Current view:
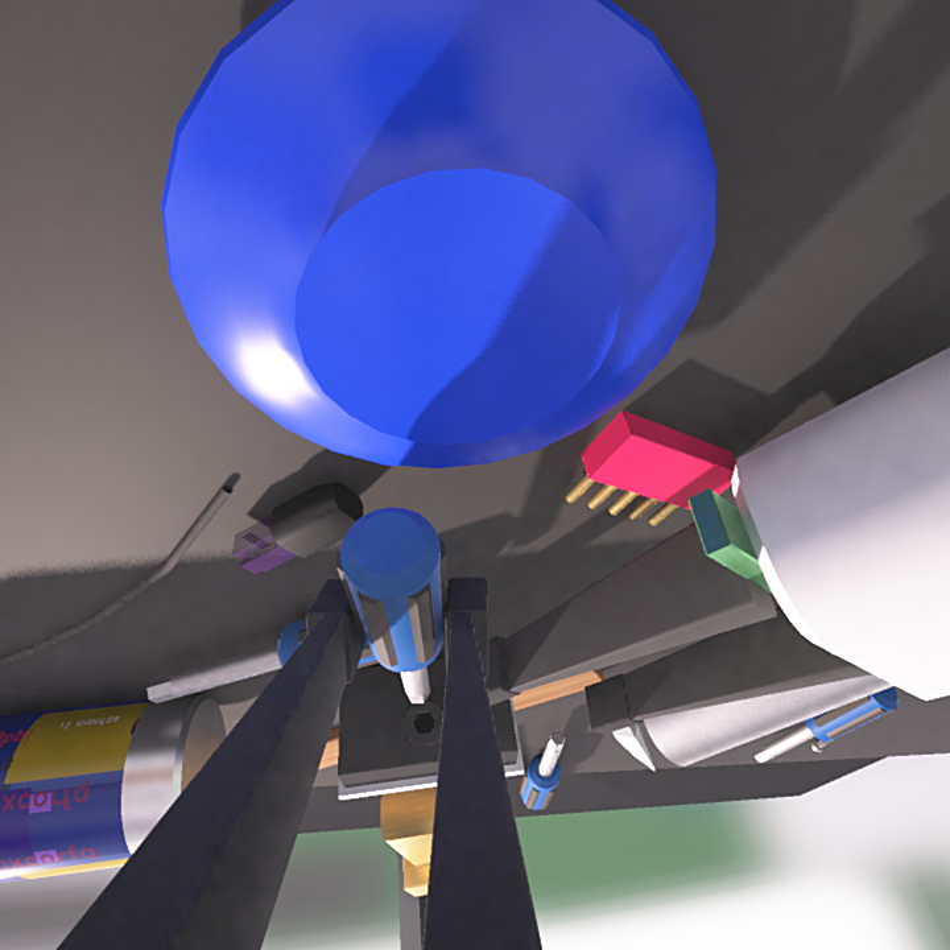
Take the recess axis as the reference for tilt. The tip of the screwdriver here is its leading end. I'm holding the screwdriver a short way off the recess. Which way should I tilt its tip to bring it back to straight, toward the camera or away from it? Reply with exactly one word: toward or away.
toward

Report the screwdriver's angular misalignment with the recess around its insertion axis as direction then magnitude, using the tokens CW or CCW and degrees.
CW 7

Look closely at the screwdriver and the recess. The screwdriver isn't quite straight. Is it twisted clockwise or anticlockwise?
clockwise

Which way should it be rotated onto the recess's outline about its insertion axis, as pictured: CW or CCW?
CCW
